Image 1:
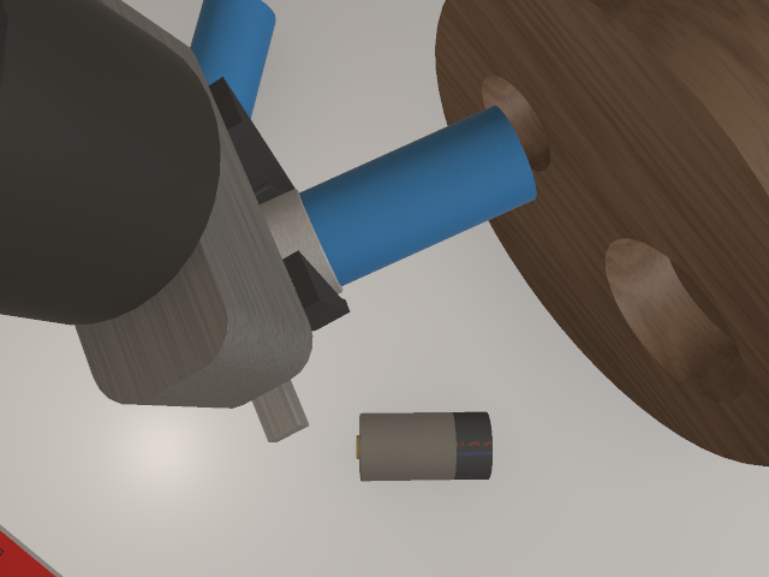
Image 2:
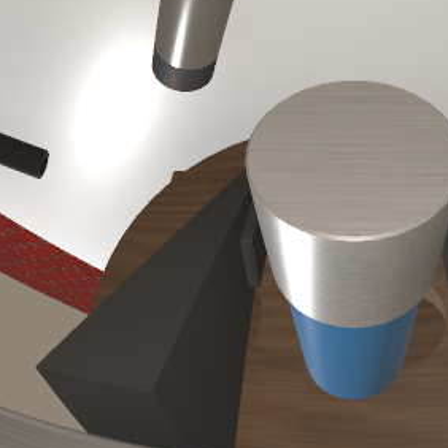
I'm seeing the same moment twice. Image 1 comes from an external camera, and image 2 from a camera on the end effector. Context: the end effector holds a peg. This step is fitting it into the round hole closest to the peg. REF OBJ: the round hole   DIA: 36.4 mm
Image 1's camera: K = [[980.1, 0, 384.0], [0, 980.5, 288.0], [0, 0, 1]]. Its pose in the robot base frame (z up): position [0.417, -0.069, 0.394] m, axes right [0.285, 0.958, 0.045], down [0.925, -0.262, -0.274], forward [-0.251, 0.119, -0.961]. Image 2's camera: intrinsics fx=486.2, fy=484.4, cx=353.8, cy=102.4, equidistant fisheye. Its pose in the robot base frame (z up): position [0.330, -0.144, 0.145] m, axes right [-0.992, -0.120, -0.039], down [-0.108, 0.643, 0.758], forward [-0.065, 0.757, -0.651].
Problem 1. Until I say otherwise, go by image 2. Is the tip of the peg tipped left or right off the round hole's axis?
Left
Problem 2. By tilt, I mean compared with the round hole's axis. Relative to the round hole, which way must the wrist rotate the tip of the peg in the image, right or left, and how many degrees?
Right, 11 degrees
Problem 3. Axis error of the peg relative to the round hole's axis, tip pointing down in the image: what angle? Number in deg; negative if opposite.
+8
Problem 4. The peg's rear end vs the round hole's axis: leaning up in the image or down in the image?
Up
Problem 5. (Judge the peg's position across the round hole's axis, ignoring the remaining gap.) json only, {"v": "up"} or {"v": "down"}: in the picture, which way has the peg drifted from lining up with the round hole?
{"v": "down"}
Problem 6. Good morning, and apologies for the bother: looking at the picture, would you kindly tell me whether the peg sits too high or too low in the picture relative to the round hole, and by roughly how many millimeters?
Too low, by 14.1 mm
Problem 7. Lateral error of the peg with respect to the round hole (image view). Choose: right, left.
Left
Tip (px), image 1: (513, 152)
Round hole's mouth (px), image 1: (515, 124)
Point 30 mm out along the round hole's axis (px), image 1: (442, 171)
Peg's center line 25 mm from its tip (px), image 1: (441, 185)
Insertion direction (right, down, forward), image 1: [0.82, -0.54, 0.19]
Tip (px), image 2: (354, 354)
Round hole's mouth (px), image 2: (395, 321)
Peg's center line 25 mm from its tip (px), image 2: (354, 326)
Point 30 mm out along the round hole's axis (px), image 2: (382, 296)
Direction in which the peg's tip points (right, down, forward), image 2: [0.00, 0.75, 0.66]
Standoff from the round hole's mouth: 12.6 mm
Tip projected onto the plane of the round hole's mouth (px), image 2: (361, 360)
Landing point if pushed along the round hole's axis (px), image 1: (545, 132)
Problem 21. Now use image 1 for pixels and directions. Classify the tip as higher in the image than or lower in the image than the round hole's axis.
Lower
